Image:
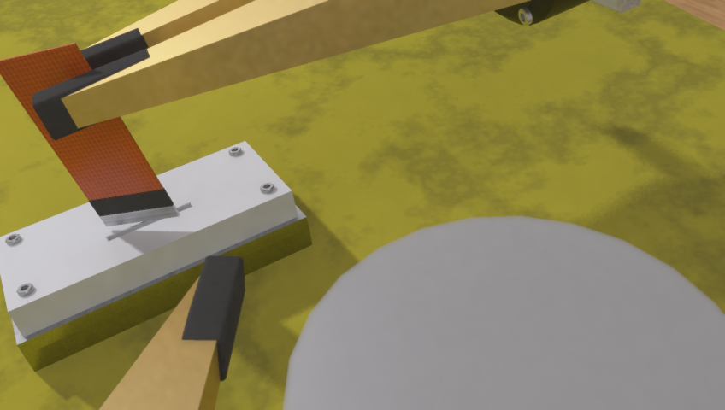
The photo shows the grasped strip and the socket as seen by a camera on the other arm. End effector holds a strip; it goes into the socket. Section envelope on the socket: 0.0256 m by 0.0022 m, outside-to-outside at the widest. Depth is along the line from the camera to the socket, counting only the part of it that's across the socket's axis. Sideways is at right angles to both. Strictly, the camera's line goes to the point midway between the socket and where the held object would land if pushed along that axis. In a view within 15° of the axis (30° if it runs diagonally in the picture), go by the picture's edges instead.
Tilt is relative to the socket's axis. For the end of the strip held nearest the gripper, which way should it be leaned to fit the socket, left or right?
right
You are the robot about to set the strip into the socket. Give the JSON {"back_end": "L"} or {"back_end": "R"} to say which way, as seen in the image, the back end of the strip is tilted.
{"back_end": "L"}
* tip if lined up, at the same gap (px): (146, 212)
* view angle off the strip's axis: 59°
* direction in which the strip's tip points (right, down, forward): [0.29, 0.74, 0.61]
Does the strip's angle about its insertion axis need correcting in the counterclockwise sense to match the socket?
Yes.
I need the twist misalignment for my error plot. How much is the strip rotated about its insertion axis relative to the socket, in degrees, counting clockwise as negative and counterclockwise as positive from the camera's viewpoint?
-39°
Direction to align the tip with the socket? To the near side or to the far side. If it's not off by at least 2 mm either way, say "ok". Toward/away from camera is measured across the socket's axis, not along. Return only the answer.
far side
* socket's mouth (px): (150, 221)
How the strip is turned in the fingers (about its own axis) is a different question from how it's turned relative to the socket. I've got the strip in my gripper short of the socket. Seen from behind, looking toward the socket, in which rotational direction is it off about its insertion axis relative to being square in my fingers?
Clockwise
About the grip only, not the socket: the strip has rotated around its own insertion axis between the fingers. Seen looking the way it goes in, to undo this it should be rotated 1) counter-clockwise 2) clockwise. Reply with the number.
1
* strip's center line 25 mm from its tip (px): (97, 152)
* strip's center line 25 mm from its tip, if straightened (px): (112, 146)
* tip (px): (142, 220)
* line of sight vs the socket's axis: 58°
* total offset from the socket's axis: 3.7 mm
